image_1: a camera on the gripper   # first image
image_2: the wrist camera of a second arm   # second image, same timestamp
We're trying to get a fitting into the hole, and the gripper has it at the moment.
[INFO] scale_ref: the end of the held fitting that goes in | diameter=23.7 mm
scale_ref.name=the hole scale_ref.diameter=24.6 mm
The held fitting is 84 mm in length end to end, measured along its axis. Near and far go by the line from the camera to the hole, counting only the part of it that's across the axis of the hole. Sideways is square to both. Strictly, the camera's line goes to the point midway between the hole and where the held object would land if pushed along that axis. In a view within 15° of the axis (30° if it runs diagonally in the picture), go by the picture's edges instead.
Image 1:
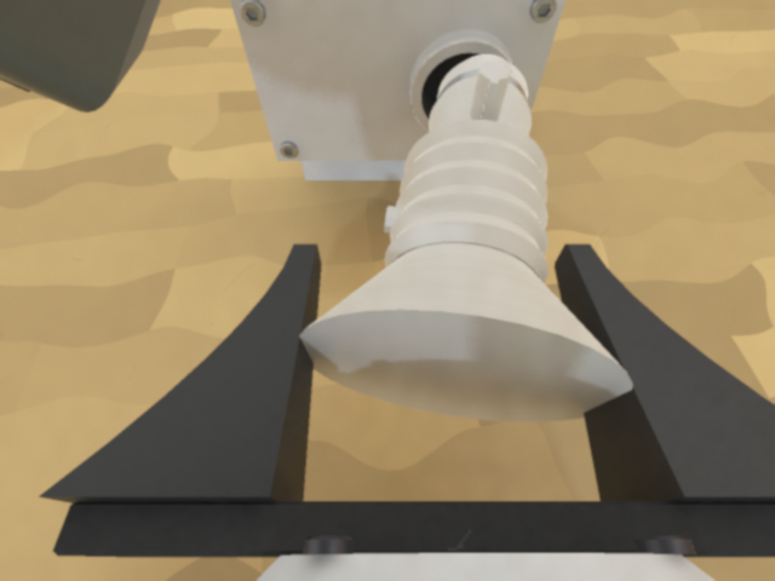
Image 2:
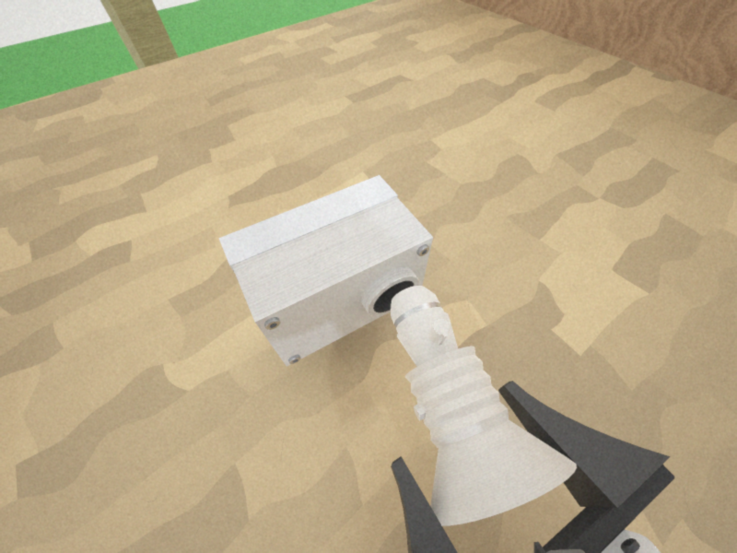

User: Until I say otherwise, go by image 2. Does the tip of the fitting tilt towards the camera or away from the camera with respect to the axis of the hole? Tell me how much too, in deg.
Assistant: Towards, 1°
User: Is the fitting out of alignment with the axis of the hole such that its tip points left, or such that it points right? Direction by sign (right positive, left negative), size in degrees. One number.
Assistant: 11
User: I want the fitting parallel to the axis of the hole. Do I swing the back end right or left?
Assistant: Right
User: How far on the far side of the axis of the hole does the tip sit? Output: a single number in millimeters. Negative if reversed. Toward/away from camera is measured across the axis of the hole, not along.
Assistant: -4
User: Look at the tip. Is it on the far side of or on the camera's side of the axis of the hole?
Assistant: Camera's side
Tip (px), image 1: x=483, y=85
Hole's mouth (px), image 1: x=462, y=95
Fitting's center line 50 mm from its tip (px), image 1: x=467, y=229
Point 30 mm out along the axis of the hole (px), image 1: x=473, y=162
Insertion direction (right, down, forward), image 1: [0.01, -0.84, 0.55]
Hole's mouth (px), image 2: x=394, y=297
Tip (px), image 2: x=408, y=295
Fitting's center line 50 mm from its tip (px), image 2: x=455, y=397
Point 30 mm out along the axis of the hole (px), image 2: x=428, y=345
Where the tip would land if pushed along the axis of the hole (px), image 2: x=402, y=287
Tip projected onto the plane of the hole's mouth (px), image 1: x=480, y=75
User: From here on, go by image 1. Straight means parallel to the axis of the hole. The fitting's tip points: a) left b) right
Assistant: b
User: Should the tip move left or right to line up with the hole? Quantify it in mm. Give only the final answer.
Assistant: Left, 6 mm
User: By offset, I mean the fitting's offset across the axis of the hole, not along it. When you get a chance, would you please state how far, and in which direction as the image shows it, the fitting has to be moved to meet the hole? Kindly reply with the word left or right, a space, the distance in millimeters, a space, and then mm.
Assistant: left 6 mm
